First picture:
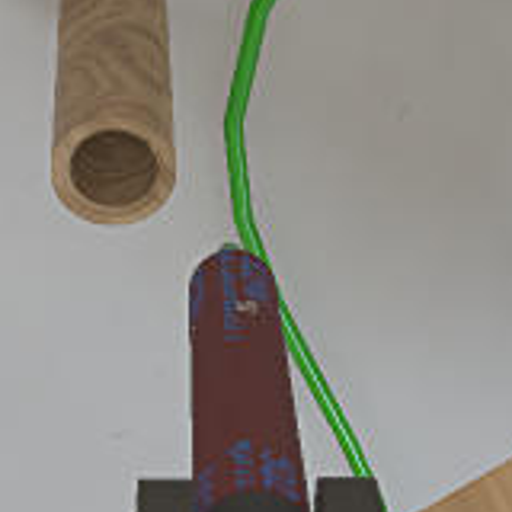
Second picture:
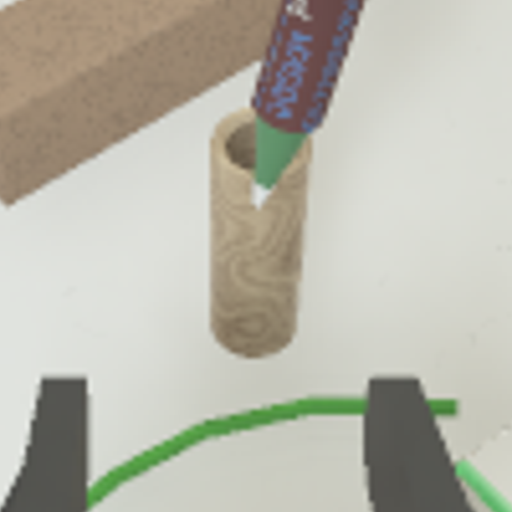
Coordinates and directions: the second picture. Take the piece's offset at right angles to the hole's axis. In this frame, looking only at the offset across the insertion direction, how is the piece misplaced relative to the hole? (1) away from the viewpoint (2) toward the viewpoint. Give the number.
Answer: 2

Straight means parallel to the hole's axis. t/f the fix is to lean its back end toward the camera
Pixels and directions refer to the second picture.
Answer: true

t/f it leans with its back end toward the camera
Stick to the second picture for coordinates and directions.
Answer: false

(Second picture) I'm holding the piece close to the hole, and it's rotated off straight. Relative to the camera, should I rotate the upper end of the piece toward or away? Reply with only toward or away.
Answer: toward

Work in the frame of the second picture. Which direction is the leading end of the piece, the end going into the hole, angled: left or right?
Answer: left

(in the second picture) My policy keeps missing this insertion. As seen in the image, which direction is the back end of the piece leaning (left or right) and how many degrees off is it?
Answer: Right, 12 degrees

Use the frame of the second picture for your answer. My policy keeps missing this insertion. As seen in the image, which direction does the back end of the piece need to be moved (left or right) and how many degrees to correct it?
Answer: Left, 12 degrees
